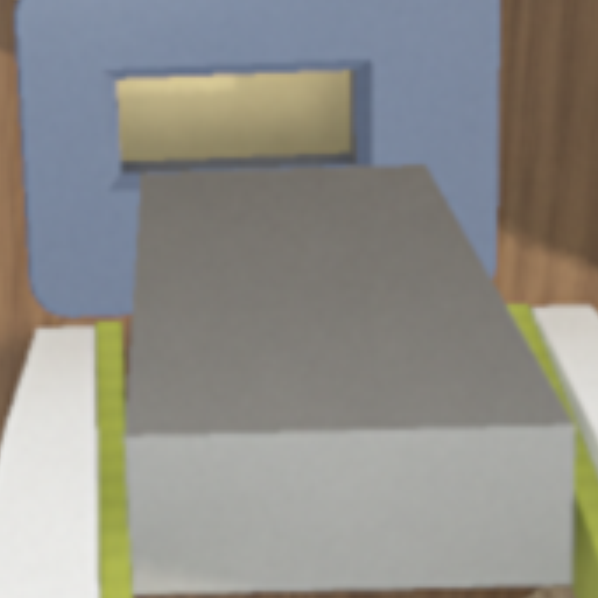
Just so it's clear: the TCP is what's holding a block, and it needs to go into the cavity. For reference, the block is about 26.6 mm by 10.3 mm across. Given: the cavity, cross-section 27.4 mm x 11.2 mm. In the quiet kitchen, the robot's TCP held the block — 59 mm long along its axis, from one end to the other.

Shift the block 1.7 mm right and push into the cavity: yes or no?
No. That move goes the wrong way. Shift the block 1.7 mm left. Then slide it straight in.
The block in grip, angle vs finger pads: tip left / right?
Right
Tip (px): (283, 221)
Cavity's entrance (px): (238, 125)
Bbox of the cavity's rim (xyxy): [116, 73, 358, 177]
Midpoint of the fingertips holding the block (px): (310, 347)
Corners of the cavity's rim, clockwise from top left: (116, 83), (357, 73), (358, 167), (120, 177)
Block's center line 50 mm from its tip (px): (335, 448)
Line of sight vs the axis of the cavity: 15°
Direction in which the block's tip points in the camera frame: [0.03, -0.22, 0.98]
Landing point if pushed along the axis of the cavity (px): (253, 124)
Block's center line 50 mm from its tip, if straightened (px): (358, 461)
